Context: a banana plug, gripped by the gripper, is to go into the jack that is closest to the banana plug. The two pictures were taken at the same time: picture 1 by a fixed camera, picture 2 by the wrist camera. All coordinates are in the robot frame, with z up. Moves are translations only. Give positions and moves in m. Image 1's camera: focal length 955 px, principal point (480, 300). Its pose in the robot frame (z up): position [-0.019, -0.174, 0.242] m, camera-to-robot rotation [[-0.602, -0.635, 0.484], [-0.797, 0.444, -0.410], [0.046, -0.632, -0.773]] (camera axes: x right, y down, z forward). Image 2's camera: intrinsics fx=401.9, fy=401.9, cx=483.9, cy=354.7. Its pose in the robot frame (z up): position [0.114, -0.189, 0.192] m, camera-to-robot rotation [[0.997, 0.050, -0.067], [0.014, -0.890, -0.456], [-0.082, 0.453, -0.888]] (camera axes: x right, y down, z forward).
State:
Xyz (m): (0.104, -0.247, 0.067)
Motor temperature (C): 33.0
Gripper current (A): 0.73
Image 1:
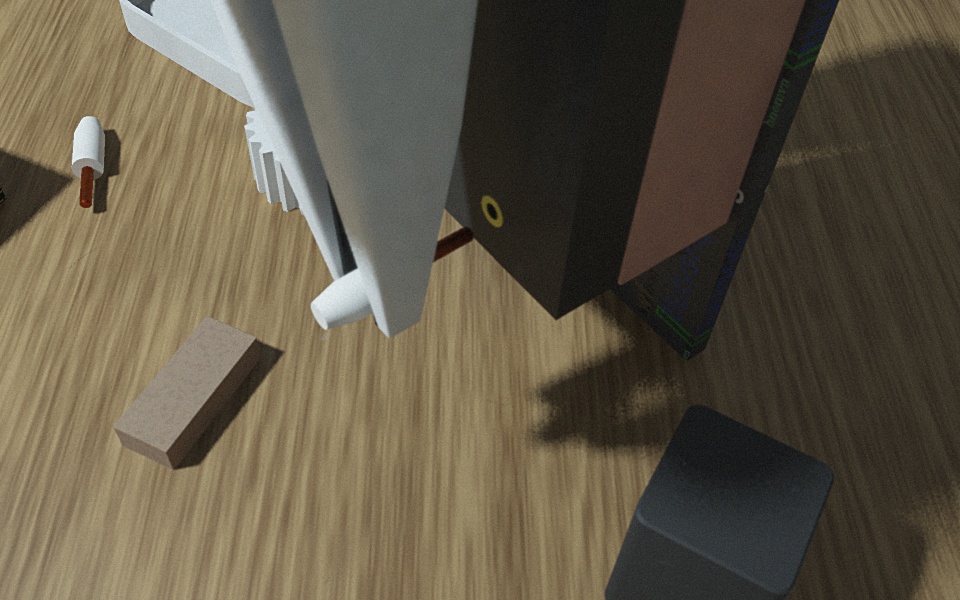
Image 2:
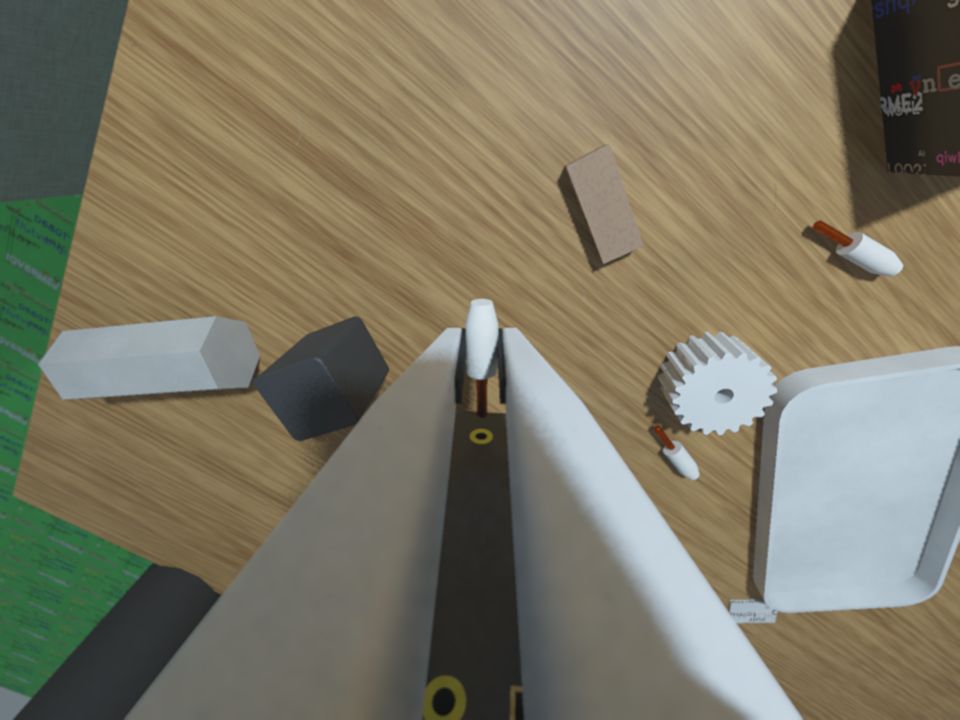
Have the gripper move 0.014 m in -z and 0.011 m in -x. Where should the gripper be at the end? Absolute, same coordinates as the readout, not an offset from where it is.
(0.093, -0.247, 0.053)

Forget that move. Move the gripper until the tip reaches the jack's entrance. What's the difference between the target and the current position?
(0.000, -0.007, 0.003)
